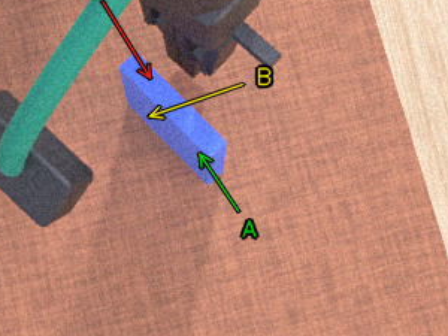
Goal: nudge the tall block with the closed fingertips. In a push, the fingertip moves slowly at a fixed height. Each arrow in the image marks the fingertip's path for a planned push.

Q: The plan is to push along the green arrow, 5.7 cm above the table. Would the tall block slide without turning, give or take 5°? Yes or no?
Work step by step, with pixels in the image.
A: The push goes from [238, 211] to [199, 154].
In the image, it goes mostly up.
The center of mass is at [174, 122]. Projected to the push's height, it's at [173, 114].
The push's line passes through the center of mass.
Pushing up, through the center of mass, slides it with almost no turn.
Answer: Yes
